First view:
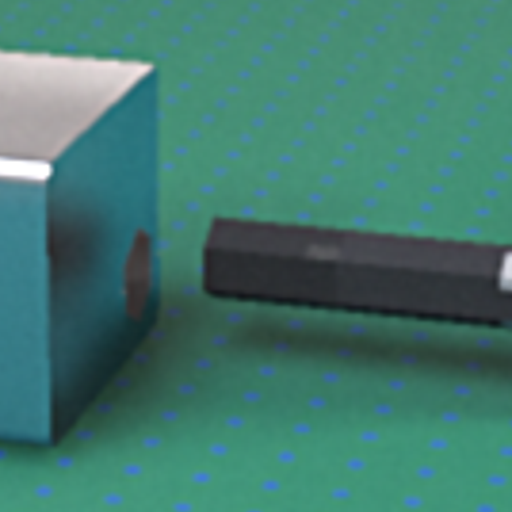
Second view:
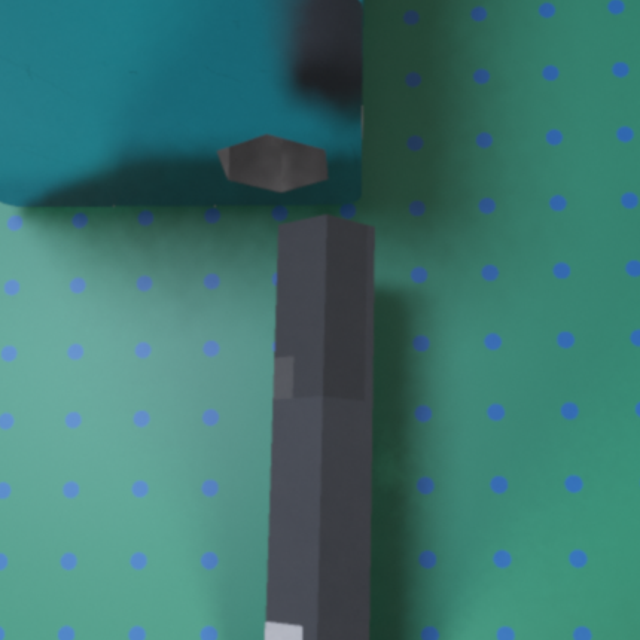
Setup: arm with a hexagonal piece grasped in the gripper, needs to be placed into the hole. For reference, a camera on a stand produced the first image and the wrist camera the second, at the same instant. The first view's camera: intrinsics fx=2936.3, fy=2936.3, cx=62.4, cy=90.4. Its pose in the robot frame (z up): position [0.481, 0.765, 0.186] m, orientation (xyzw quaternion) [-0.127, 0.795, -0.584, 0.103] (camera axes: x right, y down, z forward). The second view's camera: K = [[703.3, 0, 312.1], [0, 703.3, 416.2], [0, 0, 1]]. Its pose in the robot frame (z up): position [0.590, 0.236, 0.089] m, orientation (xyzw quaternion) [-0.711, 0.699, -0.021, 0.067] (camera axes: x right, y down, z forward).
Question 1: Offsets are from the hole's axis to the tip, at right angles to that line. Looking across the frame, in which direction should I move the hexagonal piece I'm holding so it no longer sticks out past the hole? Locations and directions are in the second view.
To the left.
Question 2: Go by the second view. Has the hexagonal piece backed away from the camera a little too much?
No
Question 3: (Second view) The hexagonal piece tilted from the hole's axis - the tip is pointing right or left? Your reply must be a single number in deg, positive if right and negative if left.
0
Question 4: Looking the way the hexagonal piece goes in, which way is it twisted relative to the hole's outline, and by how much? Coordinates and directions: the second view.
Clockwise, 3°
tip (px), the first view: x=213, y=257
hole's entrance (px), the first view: x=138, y=273
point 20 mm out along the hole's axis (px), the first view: x=236, y=284
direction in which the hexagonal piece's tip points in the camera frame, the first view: [-0.94, -0.08, 0.32]
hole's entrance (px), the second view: x=274, y=165
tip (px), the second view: x=326, y=236
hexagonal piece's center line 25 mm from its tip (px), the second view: x=322, y=393
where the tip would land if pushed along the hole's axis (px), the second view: x=327, y=159
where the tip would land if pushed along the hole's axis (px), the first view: x=151, y=251
